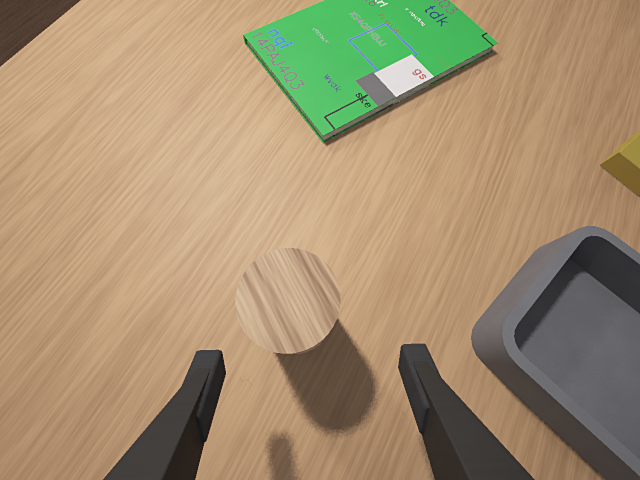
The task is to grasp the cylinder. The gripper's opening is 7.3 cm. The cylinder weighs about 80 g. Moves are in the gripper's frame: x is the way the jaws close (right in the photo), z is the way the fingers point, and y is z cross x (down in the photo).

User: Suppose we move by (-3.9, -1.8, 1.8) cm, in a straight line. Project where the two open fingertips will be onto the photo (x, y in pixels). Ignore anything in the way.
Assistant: (139, 303) and (305, 299)

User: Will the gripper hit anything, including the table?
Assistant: Yes.

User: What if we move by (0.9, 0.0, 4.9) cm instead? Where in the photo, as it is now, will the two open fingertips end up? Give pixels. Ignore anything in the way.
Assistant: (261, 293) and (391, 290)
